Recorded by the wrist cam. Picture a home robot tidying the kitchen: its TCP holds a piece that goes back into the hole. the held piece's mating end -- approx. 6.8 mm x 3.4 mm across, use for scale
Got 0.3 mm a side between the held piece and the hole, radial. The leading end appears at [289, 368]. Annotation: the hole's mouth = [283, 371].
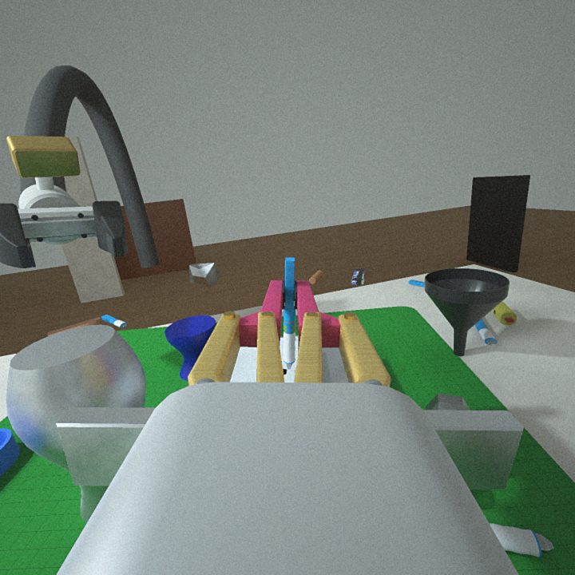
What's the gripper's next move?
Swing the piece's top 6° to the left, pivoting on its leading end. Shift the piece 4 mm to the left and 1 mm further from the camera. Then slide it straight in.
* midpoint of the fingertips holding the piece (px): [289, 288]
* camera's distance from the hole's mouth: 19.7 cm
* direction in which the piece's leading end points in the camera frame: [0.00, 0.95, 0.32]
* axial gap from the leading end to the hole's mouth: 3 mm
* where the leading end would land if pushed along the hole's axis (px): [289, 372]
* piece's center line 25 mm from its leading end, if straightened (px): [284, 330]
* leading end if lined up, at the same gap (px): [282, 367]
